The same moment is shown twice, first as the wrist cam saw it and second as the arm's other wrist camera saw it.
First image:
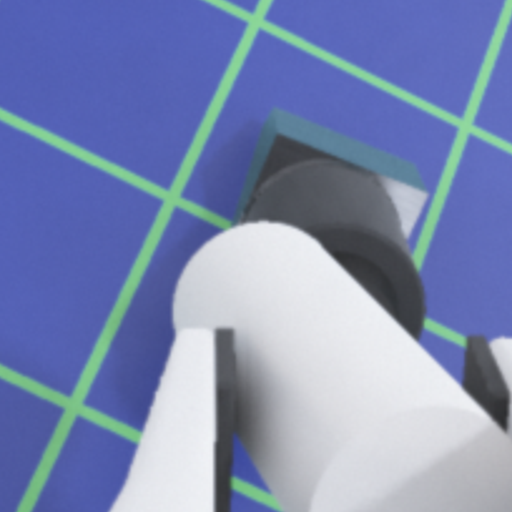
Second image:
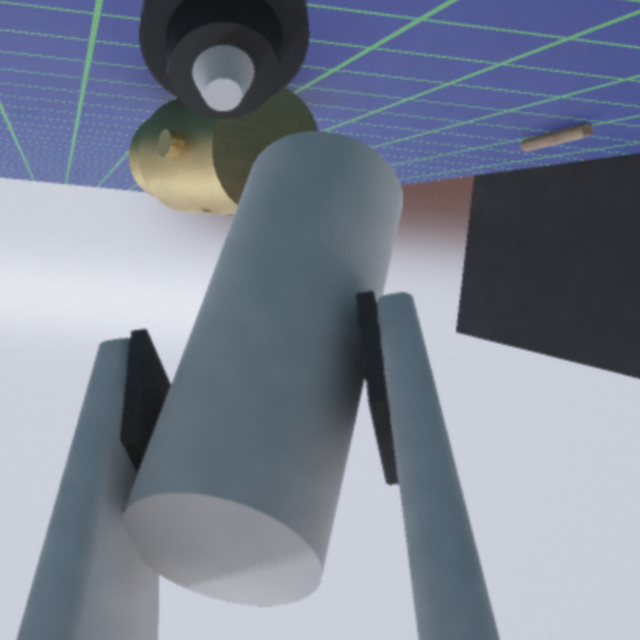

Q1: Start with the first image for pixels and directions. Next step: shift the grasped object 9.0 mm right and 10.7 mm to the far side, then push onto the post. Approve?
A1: No. Tilt the grasped object's tail end 13.8° left and 3.5° to the near side, pivoting on its leading end. Then make that move, and slide it straight on.
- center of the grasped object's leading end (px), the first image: (256, 304)
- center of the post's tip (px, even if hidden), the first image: (342, 347)
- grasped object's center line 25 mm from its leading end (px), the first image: (325, 391)
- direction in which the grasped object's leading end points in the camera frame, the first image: [-0.23, -0.35, 0.91]
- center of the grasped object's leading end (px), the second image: (325, 193)
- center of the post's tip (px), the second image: (222, 95)
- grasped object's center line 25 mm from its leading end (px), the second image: (280, 345)
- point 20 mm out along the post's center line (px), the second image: (221, 196)
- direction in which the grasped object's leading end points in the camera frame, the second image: [0.27, -0.74, 0.62]
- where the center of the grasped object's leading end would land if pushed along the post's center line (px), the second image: (319, 135)
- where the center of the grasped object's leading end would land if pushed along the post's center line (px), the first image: (254, 271)
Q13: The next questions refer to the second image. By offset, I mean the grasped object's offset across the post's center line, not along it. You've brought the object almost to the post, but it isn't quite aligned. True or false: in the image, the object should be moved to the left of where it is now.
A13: True
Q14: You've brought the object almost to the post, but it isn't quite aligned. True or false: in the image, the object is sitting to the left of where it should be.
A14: False
